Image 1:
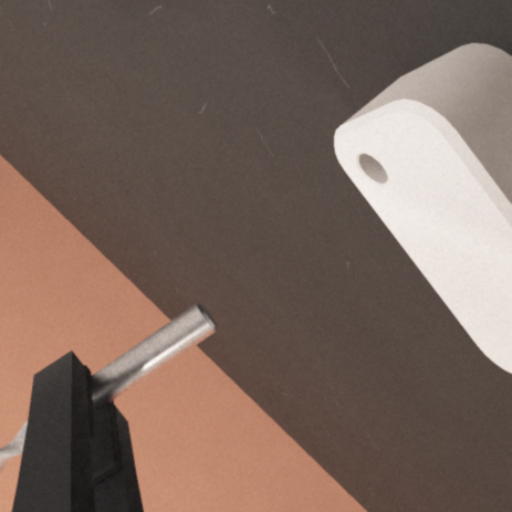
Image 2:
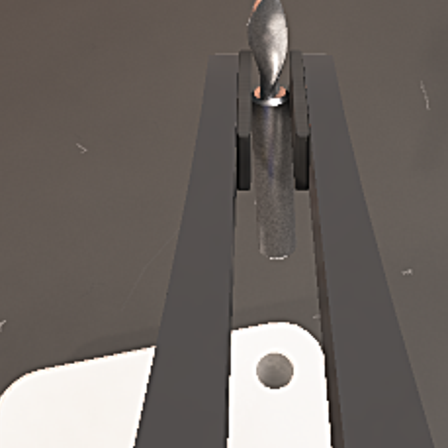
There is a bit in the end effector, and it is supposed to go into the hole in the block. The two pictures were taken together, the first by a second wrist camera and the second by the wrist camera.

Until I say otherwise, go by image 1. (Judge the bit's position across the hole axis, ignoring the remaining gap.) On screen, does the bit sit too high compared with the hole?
No
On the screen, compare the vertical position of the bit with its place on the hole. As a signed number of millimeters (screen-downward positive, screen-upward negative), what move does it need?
-1.6 mm
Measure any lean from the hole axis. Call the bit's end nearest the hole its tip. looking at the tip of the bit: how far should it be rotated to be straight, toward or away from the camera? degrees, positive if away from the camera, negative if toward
+19°
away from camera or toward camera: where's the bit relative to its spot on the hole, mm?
toward camera, 3.0 mm
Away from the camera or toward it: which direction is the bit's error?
Toward the camera.
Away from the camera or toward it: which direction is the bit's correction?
Away from the camera.
